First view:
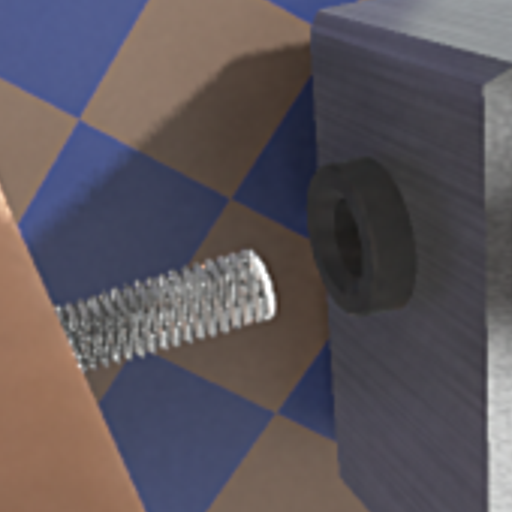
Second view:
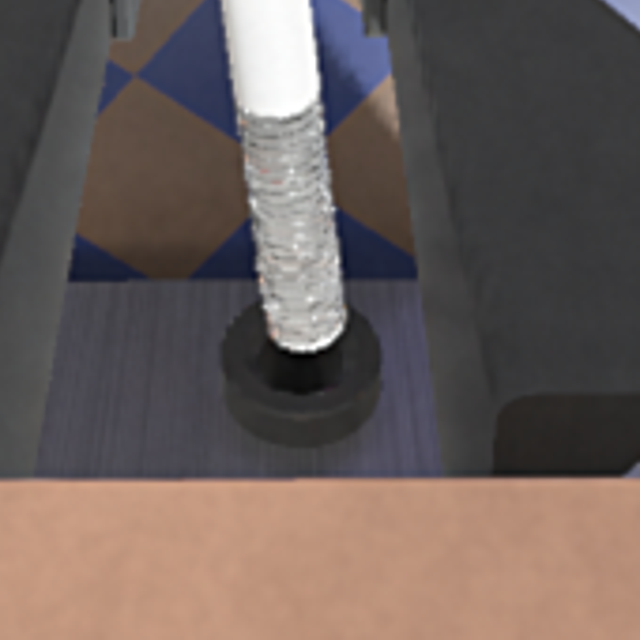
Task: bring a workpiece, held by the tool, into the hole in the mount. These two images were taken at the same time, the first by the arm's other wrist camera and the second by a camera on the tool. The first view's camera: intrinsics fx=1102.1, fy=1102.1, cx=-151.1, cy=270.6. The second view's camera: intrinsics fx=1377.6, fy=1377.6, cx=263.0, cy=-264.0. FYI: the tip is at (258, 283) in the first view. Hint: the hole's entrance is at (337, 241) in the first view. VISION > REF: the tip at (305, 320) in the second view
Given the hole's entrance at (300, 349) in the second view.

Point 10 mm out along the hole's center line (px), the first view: (248, 259)
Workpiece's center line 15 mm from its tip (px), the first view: (120, 324)
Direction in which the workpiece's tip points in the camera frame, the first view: [0.95, -0.29, -0.07]
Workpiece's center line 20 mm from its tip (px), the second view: (285, 158)
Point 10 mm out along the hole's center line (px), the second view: (300, 276)
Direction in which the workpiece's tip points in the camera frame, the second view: [0.11, 0.92, 0.37]
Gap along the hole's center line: 11.7 mm
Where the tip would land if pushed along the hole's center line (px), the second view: (305, 408)
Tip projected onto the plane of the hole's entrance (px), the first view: (370, 261)
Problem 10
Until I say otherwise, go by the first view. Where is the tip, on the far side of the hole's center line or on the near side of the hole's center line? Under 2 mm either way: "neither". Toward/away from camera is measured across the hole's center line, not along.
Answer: Near side
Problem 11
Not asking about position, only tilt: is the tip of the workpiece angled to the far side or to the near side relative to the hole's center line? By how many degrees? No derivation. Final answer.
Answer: 2° to the near side
